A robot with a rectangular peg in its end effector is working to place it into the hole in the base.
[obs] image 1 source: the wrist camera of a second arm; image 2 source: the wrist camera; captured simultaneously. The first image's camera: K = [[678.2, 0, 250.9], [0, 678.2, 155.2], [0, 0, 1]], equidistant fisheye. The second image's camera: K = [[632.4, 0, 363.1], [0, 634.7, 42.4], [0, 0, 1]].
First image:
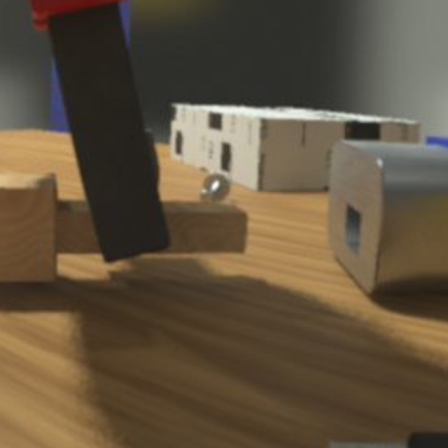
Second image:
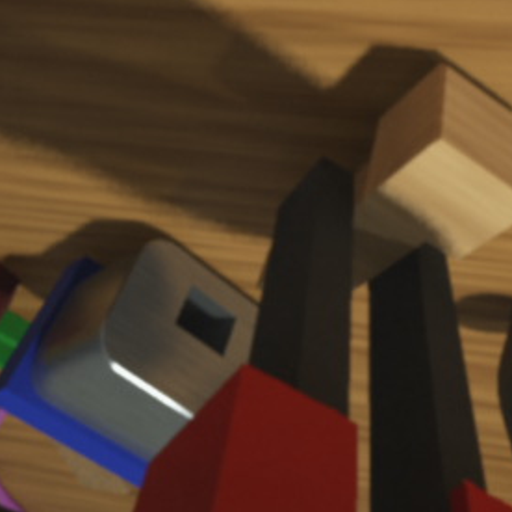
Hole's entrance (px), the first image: (352, 228)
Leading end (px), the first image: (239, 226)
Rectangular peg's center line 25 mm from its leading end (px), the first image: (157, 226)
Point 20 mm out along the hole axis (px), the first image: (288, 227)
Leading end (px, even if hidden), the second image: (287, 285)
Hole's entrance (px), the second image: (207, 320)
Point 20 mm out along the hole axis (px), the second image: (251, 300)
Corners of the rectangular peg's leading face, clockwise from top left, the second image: (268, 255), (315, 283), (307, 315), (258, 287)
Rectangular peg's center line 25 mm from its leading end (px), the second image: (340, 244)
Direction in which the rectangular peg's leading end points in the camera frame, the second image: [-0.59, 0.61, 0.53]
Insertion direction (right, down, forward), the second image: [-0.74, 0.48, 0.46]
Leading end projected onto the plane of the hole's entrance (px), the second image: (207, 321)
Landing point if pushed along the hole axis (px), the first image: (352, 228)

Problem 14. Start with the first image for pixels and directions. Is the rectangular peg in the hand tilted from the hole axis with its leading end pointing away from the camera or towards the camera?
Away

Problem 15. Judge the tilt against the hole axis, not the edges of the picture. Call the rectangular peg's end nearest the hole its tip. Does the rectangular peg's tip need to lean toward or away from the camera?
It needs to lean toward the camera.

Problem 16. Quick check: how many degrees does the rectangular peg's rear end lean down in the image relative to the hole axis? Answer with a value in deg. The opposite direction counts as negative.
2

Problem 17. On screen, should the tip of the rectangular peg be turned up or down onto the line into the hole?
down

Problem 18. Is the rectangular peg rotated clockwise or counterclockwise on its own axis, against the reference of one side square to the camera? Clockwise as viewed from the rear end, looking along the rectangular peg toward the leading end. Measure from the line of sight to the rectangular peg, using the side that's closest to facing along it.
Clockwise

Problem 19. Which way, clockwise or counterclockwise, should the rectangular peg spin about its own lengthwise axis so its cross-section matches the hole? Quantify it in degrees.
0°
